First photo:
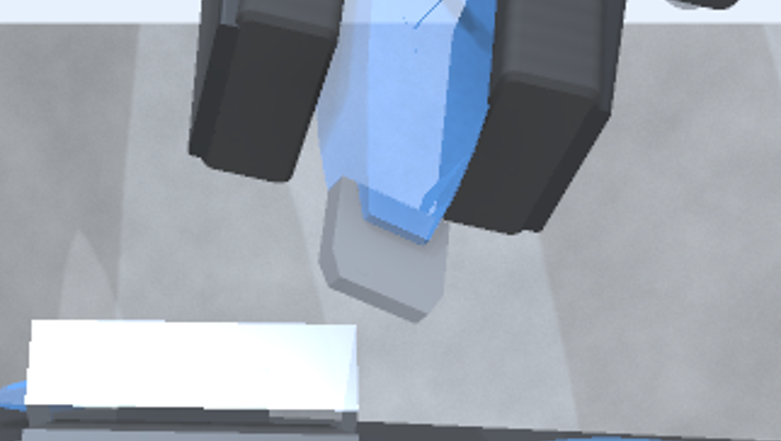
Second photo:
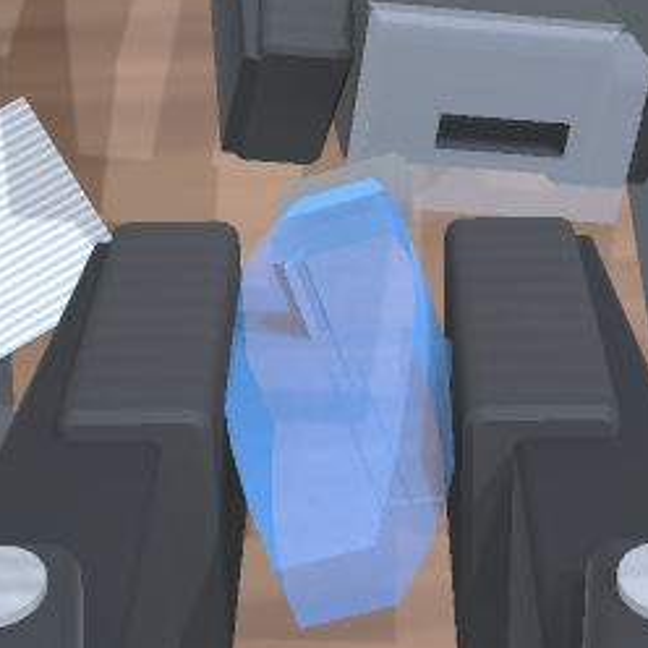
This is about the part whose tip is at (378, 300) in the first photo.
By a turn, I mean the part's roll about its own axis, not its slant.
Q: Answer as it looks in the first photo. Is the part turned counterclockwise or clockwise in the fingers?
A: Clockwise
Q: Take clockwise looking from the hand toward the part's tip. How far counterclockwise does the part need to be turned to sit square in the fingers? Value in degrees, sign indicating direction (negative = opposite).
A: -17
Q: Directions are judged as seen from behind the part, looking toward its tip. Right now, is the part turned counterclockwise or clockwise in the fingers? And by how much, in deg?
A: 17° counterclockwise
